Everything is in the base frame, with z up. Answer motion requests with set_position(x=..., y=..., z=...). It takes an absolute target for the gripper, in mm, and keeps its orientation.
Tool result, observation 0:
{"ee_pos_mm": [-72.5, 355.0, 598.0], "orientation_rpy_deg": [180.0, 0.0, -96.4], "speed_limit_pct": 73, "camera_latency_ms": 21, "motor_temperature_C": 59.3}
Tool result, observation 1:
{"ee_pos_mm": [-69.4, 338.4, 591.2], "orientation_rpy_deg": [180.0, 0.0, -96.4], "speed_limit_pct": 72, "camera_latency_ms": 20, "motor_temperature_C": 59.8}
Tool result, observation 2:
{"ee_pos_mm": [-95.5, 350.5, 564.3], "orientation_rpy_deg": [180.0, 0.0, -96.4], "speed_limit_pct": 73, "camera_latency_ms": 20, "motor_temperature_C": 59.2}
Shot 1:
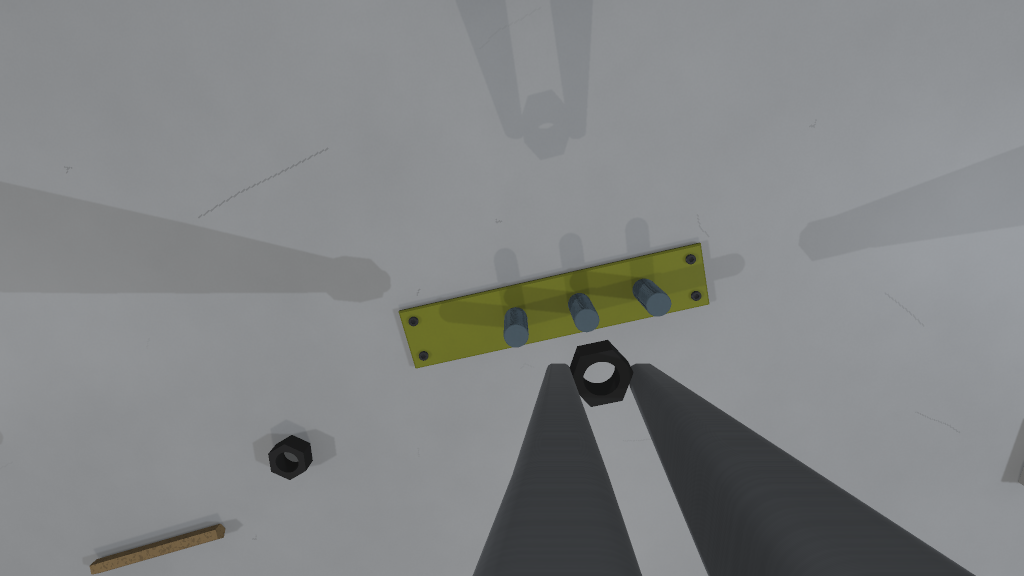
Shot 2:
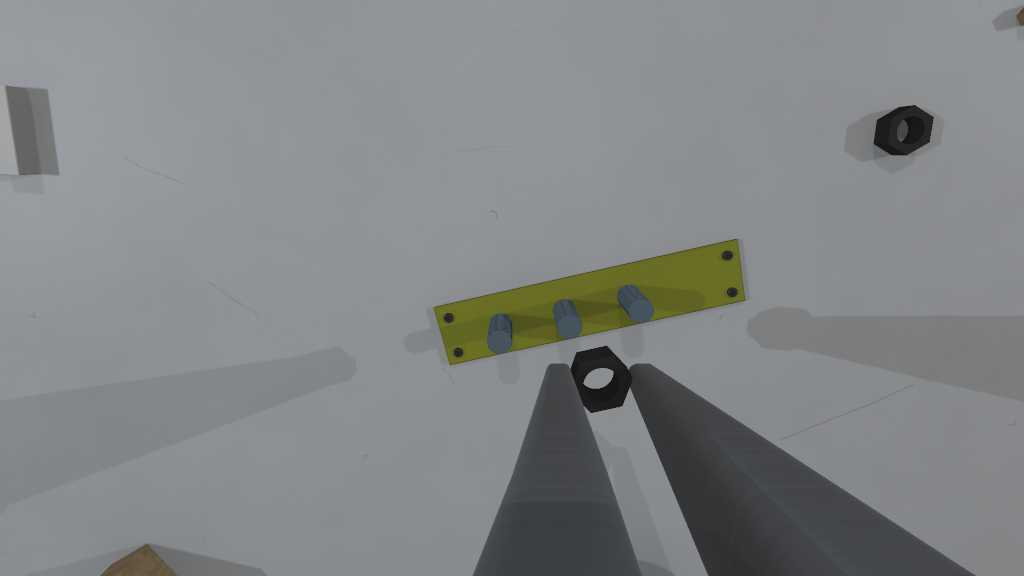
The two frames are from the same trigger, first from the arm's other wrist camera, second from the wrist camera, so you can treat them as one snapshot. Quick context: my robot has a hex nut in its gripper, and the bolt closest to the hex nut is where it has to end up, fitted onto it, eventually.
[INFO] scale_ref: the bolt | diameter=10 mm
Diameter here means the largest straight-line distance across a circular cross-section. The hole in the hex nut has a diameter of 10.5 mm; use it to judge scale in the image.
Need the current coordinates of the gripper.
[-95.5, 350.5, 564.3]
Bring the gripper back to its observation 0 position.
set_position(x=-72.5, y=355.0, z=598.0)
